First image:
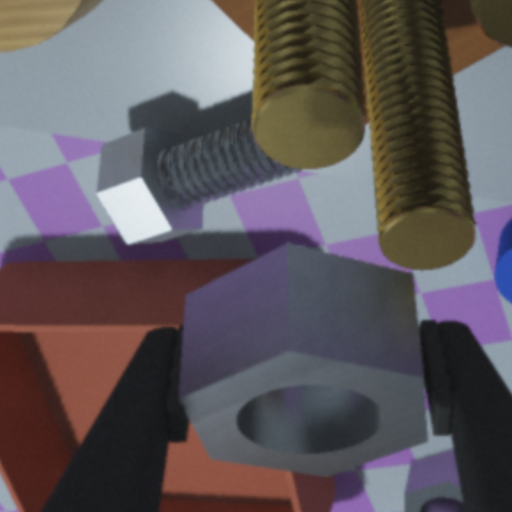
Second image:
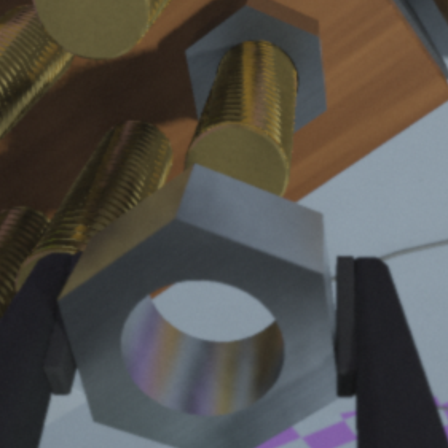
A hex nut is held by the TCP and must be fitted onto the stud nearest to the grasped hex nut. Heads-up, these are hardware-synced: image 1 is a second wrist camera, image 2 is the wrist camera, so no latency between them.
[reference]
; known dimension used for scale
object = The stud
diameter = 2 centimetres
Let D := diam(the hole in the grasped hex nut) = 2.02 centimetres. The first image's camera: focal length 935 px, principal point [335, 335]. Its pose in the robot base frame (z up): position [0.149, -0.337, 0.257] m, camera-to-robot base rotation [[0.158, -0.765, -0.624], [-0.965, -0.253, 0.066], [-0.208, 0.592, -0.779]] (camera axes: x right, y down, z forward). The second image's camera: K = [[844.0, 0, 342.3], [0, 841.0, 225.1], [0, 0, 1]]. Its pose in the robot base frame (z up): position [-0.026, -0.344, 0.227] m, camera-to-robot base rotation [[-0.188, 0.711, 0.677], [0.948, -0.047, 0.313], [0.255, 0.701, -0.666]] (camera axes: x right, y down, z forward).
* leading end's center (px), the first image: [307, 319]
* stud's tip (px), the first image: [309, 132]
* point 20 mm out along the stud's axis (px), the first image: [311, 222]
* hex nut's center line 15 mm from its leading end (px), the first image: [309, 408]
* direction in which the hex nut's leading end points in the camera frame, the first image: [-0.03, -0.84, 0.54]
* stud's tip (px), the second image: [236, 174]
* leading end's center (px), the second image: [218, 282]
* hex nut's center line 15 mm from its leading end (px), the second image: [205, 342]
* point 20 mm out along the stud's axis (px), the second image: [224, 223]
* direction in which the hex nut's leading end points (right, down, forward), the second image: [-0.02, -0.44, 0.90]
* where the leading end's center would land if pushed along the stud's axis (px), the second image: [241, 174]
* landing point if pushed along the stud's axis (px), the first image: [303, 132]
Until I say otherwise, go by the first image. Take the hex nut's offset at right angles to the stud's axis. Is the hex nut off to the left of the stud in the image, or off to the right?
It's off to the left.
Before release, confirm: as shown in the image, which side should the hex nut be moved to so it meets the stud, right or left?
Right
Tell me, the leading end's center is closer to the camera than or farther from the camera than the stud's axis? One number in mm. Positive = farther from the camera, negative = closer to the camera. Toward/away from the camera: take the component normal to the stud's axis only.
-0.1
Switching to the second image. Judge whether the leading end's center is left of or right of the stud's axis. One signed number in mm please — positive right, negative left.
1.0
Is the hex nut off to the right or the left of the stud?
It's off to the right.
